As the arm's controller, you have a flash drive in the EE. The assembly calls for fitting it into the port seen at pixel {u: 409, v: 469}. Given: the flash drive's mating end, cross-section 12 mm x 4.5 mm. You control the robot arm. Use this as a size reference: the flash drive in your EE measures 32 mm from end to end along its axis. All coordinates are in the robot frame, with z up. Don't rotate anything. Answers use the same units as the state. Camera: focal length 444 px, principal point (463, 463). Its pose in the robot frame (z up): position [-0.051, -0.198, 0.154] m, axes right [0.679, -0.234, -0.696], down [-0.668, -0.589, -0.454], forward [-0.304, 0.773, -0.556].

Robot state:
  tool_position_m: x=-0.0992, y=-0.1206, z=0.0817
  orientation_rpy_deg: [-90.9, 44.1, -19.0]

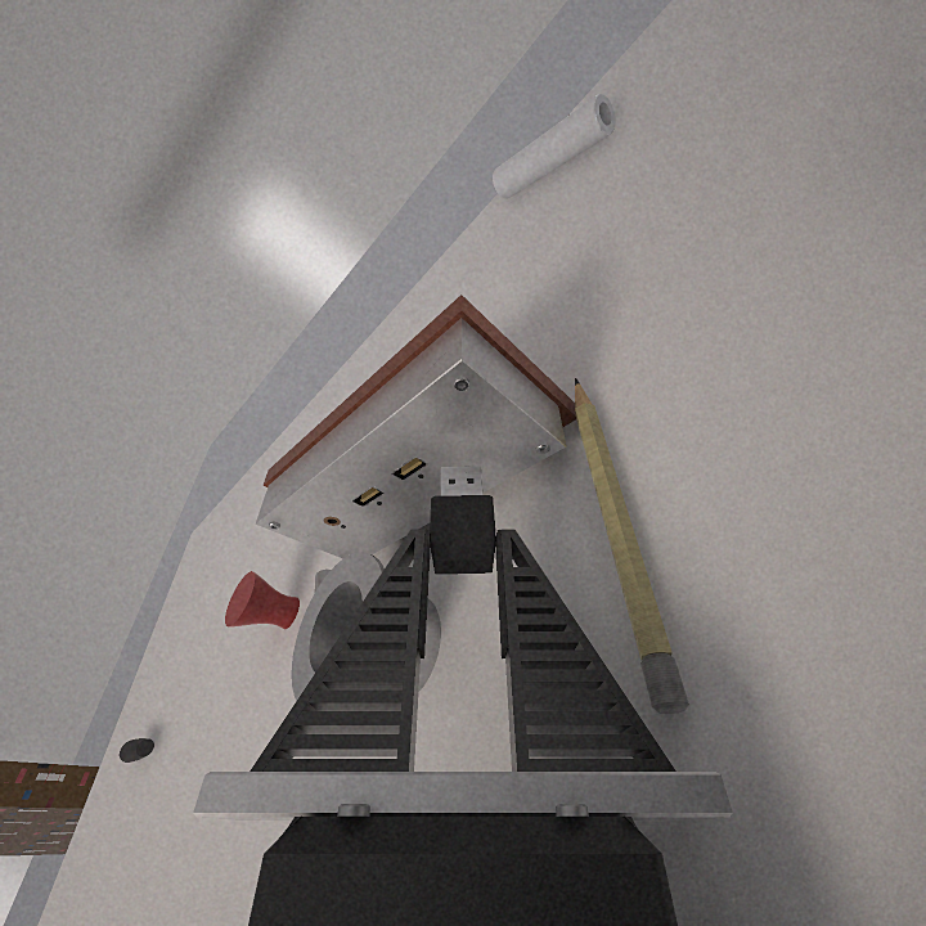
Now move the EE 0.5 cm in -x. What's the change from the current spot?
x=-0.0050, y=0.0000, z=0.0000
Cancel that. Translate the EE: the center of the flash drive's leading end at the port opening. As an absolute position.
x=-0.1161, y=-0.1031, z=0.0845
